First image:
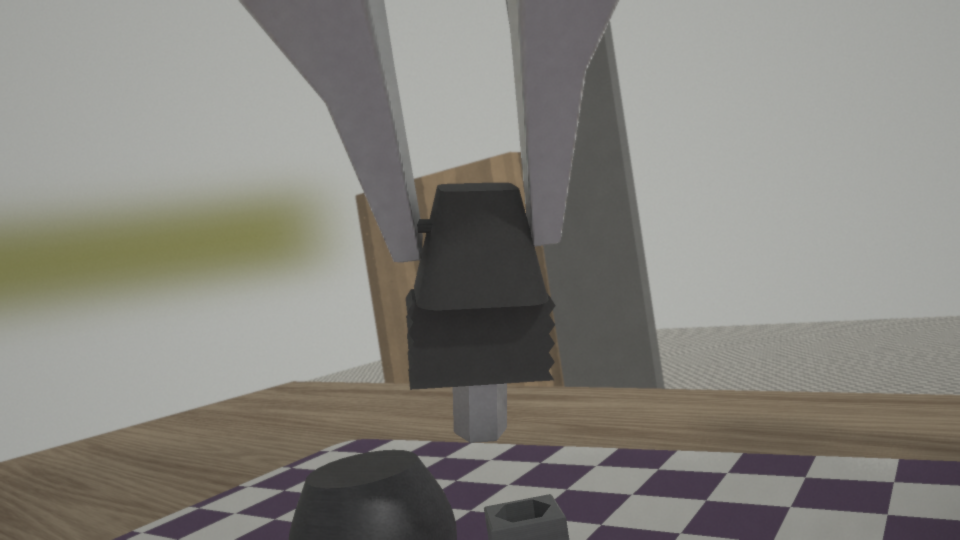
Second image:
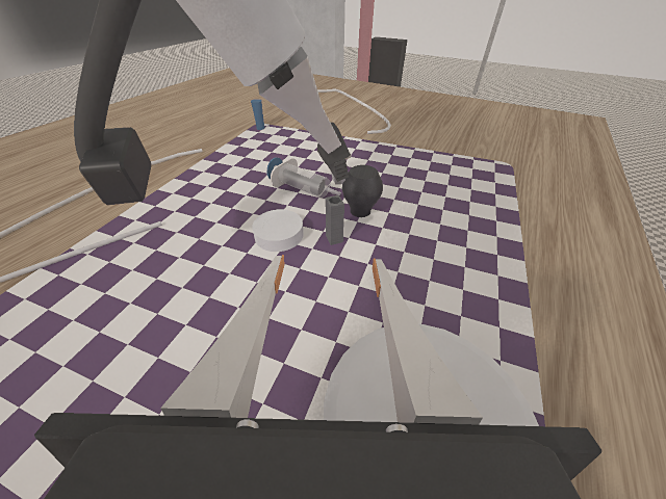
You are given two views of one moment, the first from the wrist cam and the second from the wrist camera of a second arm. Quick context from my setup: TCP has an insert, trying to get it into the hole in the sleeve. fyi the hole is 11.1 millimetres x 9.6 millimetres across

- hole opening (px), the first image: [522, 510]
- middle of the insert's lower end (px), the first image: [480, 431]
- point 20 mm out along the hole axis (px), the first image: [506, 407]
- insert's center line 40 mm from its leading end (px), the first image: [477, 232]
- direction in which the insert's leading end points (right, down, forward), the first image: [0.01, 0.97, 0.24]
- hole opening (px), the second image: [334, 200]
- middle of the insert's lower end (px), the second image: [339, 180]
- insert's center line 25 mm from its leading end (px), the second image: [334, 156]
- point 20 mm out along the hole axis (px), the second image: [334, 179]
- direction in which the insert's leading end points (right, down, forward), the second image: [0.17, 0.57, 0.80]
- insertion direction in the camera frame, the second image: [0.00, 0.72, 0.69]
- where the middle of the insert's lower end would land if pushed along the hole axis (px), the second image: [338, 195]
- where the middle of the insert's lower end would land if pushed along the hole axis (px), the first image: [491, 505]

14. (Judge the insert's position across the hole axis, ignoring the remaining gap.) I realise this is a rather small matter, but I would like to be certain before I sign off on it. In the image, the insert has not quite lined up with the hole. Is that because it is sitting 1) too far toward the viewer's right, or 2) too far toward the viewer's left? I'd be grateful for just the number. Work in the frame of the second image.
1

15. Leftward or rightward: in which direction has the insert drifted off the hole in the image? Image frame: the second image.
Rightward

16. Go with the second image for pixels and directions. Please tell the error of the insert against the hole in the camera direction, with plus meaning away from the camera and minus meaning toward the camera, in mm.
+7.0 mm

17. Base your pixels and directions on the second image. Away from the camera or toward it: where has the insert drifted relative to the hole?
Away from it

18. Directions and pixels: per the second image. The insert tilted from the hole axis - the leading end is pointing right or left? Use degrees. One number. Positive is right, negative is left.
10

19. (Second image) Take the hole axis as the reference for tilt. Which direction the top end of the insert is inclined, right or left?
It is inclined to the left.

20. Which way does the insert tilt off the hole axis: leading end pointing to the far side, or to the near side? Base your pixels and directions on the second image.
far side

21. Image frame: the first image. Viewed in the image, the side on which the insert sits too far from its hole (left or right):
Left

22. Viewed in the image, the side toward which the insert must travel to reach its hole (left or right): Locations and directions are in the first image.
Right
